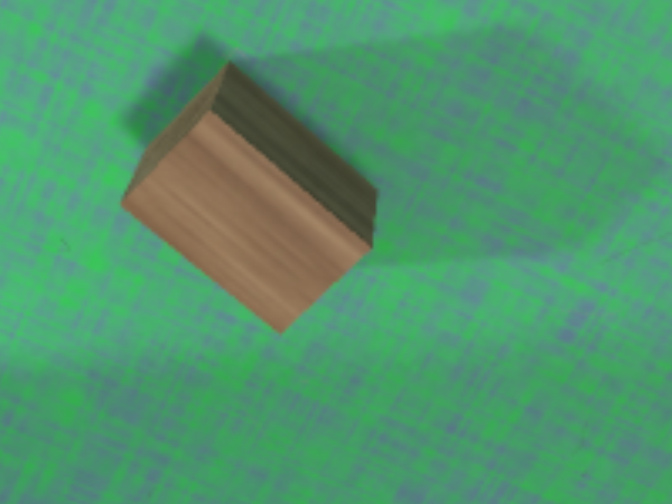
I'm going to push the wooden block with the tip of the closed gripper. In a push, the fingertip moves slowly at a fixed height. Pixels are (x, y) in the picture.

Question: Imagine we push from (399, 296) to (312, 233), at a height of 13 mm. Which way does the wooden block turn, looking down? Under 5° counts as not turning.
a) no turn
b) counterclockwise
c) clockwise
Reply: a
